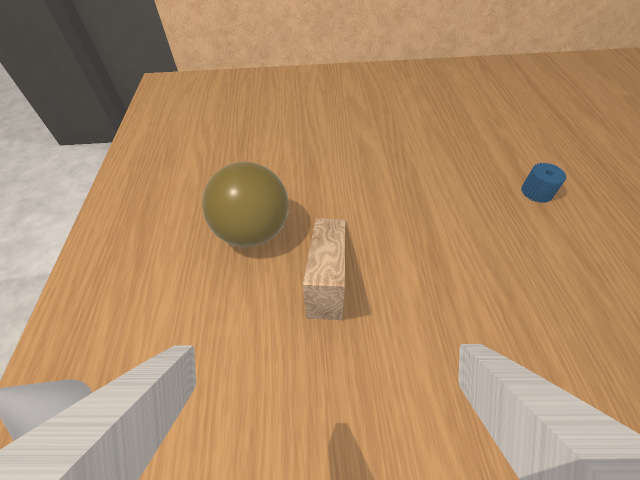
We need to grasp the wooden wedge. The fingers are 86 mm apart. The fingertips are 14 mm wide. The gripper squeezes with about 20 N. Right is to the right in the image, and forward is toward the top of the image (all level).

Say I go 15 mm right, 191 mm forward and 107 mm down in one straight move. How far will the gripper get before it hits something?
About 159 mm
